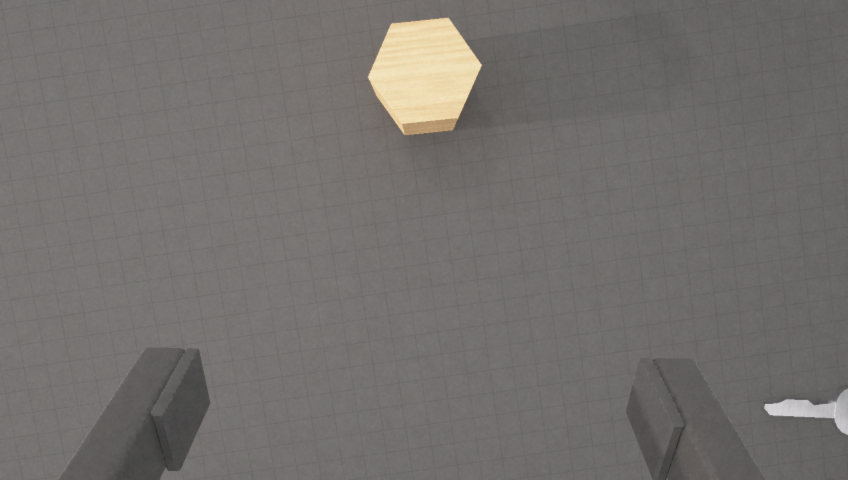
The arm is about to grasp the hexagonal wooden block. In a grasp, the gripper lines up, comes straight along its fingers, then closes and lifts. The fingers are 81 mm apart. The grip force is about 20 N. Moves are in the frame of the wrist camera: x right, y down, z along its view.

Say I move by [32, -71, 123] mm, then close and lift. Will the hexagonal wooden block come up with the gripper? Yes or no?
No
